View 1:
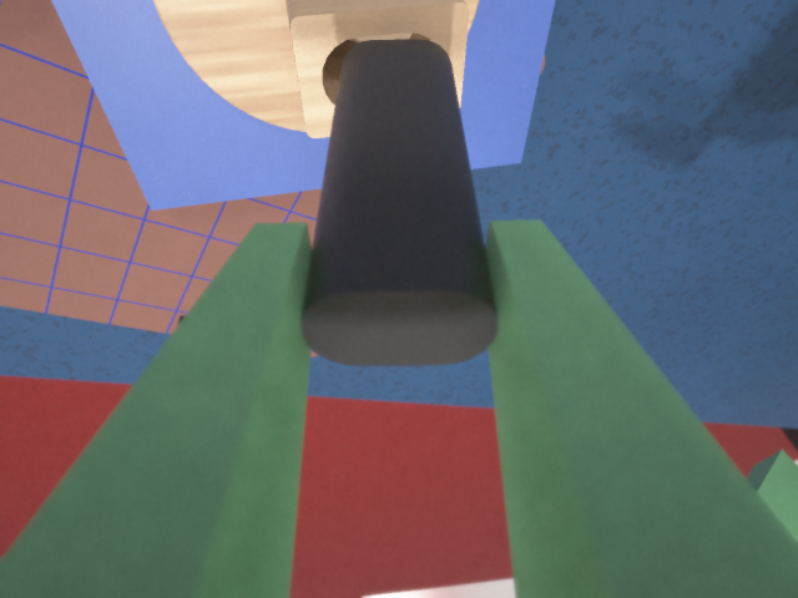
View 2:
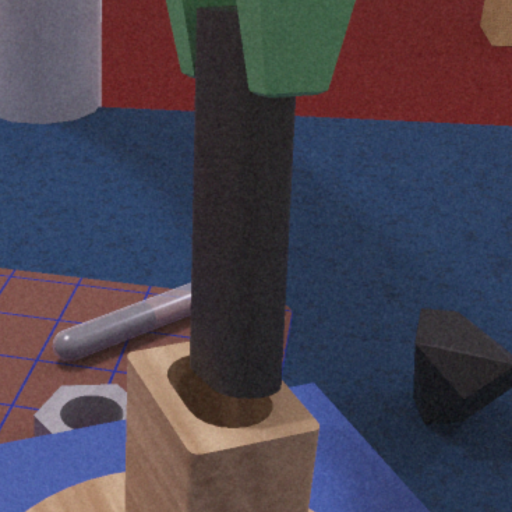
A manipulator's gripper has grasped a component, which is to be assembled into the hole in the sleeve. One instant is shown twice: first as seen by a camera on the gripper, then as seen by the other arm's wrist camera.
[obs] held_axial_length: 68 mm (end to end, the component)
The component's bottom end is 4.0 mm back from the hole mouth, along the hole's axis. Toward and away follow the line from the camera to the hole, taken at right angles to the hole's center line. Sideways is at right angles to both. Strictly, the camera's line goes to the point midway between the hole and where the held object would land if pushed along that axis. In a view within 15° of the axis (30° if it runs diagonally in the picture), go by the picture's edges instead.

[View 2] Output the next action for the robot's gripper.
Swing the component's back end 2 degrees right and 11 degrees closer to the camera, pivoting on its tip. Shift the component 2.8 mm left. Then guide it straight in.
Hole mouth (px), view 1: (383, 75)
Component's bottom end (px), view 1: (396, 73)
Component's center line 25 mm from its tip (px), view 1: (397, 138)
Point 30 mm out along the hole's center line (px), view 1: (414, 158)
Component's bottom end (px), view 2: (234, 375)
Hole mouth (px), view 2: (218, 388)
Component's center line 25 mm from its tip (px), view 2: (238, 249)
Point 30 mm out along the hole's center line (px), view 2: (228, 251)
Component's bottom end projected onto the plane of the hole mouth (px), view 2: (232, 392)
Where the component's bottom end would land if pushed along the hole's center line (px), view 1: (392, 64)
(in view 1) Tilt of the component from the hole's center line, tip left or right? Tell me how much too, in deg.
9 degrees right
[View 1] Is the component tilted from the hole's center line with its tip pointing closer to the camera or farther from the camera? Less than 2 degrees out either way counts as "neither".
Farther
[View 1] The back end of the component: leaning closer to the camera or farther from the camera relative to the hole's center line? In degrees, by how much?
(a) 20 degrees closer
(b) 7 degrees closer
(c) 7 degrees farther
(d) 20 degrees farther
b
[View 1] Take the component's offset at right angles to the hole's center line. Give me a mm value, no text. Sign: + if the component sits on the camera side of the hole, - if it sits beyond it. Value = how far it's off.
1.3
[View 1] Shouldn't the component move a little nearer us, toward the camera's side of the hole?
No
